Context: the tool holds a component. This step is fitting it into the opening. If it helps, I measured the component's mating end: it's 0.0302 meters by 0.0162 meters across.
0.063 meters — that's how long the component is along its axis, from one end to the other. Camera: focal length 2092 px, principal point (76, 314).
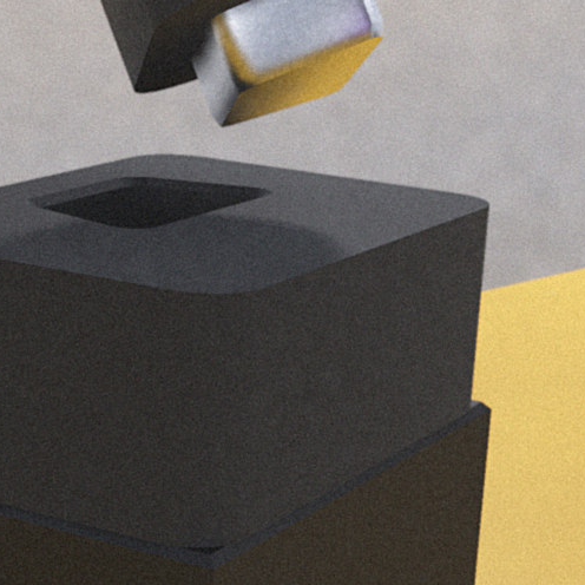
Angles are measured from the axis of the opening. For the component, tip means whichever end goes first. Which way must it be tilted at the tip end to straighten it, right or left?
left
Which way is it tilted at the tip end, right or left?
right
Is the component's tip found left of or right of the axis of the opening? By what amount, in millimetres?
16.1 mm right
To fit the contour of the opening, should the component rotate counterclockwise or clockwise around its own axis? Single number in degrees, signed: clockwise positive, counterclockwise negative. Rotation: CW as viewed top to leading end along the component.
+38
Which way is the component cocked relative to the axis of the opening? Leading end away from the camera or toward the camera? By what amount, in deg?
17 degrees toward
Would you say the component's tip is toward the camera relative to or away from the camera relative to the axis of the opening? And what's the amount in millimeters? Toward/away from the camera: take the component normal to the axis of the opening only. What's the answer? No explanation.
9.3 mm toward
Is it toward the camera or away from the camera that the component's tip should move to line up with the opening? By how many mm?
9.3 mm away
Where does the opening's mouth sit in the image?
(144, 198)
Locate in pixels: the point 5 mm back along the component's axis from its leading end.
(279, 44)
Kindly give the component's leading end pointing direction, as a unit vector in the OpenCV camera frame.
[0.34, 0.94, -0.08]
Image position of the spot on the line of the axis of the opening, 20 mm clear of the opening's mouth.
(153, 23)
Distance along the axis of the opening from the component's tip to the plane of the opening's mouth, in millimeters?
14.9 mm
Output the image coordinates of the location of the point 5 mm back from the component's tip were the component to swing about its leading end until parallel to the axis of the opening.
(299, 41)
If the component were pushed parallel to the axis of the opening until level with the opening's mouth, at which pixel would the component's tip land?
(286, 222)
